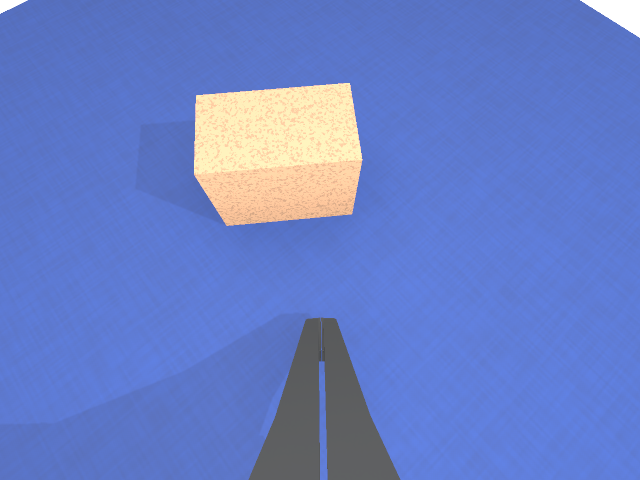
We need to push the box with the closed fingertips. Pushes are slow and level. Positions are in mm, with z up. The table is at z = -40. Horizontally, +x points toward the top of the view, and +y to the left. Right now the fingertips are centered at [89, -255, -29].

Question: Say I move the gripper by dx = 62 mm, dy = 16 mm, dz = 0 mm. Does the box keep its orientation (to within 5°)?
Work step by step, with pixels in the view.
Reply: The push goes from [321, 322] to [287, 188].
In the view, it goes mostly up.
The center of mass is at [282, 161]. Projected to the push's height, it's at [285, 176].
The push's line passes through the center of mass.
Pushing up, through the center of mass, slides it with almost no turn.
Answer: Yes

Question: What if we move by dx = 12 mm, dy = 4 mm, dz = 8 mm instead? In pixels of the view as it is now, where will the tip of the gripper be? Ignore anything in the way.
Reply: [310, 289]
